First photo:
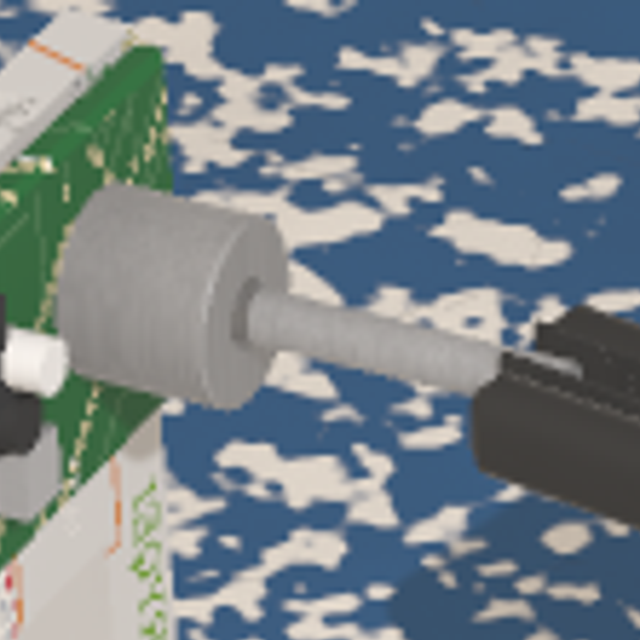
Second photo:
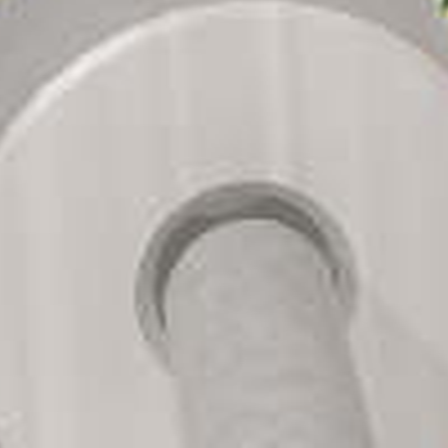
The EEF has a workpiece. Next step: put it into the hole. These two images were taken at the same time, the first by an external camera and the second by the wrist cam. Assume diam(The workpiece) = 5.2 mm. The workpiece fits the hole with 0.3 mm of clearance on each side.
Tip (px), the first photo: (259, 316)
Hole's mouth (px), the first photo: (247, 314)
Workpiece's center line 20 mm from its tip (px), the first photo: (452, 362)
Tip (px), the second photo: (249, 302)
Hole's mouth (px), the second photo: (246, 290)
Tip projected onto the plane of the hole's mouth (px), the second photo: (246, 287)
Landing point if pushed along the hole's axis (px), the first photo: (247, 313)
